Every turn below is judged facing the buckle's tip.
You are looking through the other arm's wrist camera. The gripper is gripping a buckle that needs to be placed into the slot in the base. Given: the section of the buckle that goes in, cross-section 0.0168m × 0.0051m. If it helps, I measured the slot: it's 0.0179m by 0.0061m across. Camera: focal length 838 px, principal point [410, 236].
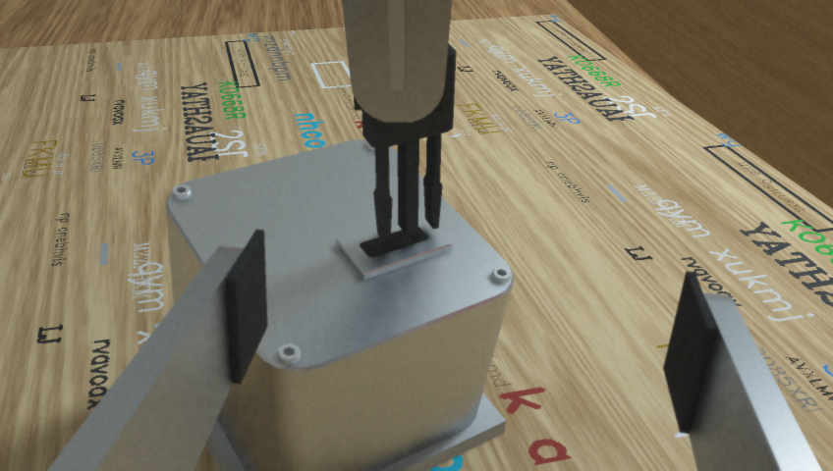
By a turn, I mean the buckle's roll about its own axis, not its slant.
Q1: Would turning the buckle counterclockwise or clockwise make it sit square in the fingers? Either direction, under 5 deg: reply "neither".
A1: Counterclockwise
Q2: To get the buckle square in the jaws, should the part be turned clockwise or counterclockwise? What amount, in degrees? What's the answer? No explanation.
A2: 27 deg counterclockwise
